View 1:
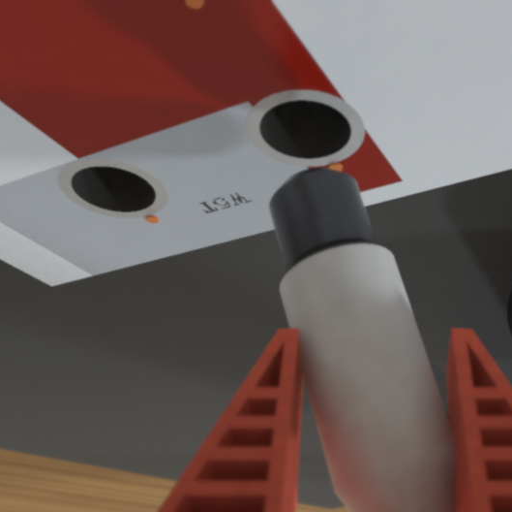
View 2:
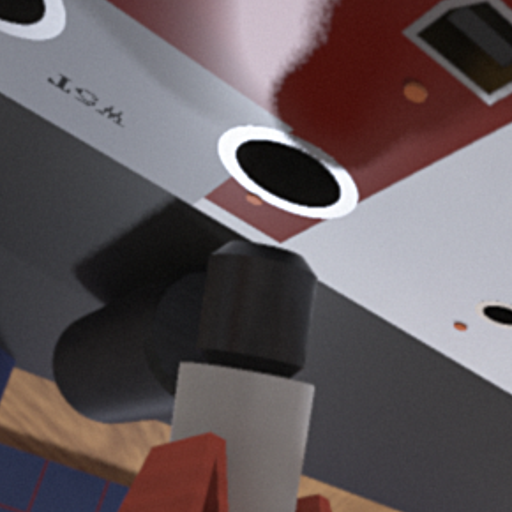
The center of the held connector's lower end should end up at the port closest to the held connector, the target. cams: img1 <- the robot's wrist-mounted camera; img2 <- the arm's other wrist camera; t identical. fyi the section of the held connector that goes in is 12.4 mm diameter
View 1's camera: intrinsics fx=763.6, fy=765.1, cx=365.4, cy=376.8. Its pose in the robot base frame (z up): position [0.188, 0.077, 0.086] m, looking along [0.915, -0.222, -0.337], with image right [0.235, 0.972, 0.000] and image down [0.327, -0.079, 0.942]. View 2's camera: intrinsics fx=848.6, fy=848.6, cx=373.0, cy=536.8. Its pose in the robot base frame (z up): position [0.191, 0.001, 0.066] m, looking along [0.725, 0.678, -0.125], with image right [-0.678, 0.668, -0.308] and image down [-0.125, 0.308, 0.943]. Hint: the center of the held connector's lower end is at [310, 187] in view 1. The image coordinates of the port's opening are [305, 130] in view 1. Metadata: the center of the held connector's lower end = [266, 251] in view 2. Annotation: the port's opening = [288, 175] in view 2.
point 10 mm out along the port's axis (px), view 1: [303, 192]
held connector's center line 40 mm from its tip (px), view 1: [395, 465]
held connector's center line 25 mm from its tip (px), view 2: [234, 469]
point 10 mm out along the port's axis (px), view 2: [260, 254]
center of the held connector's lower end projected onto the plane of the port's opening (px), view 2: [292, 179]
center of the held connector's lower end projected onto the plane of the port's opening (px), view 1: [311, 131]
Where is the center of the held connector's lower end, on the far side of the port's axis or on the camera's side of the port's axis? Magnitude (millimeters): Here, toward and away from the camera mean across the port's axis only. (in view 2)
far side, 0.7 mm
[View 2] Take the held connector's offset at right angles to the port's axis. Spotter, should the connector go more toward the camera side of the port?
Yes
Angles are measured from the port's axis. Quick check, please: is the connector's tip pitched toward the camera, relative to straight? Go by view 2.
Yes
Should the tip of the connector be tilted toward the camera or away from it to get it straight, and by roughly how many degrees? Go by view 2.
Away from the camera, 11°
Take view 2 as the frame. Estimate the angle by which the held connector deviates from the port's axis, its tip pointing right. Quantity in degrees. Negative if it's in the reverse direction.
-11
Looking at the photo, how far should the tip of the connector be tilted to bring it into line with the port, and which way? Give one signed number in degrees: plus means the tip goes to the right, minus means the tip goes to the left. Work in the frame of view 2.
11°
